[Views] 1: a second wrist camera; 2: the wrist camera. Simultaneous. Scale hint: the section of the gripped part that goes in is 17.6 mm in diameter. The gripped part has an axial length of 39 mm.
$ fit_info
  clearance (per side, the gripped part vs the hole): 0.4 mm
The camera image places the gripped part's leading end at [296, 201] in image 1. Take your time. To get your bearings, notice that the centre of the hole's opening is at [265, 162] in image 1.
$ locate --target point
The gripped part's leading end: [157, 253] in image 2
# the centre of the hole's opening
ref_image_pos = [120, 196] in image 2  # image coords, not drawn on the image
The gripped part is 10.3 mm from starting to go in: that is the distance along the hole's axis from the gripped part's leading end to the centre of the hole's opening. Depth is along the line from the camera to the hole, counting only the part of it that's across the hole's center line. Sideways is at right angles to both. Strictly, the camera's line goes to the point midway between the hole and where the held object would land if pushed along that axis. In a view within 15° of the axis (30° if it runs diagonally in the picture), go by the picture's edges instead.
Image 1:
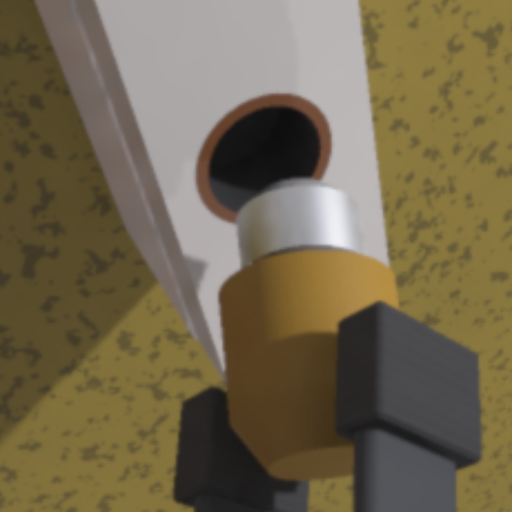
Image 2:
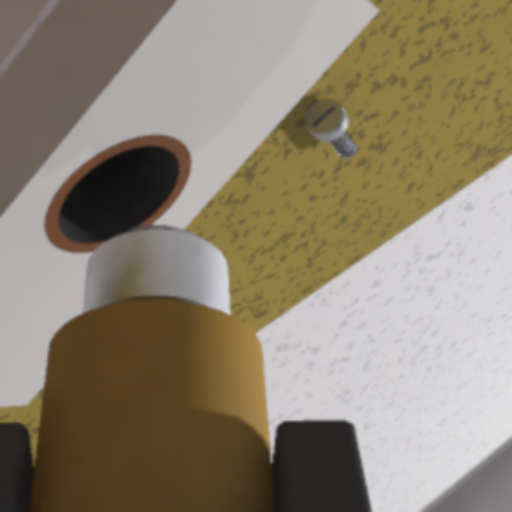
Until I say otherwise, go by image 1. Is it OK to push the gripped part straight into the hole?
Not yet. Swing the gripped part's rear end 27.7° to the right and 11.7° toward the viewer, pivoting on its tip. Then guide it straight in.
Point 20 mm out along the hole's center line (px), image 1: [328, 241]
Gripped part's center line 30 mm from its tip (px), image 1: [320, 400]
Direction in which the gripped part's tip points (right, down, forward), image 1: [-0.14, -0.95, 0.27]
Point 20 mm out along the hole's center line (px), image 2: [197, 313]
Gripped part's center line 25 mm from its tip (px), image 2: [153, 454]
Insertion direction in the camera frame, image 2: [-0.51, -0.62, 0.60]
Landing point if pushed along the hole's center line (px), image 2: [120, 196]
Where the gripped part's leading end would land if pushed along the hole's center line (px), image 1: [265, 162]
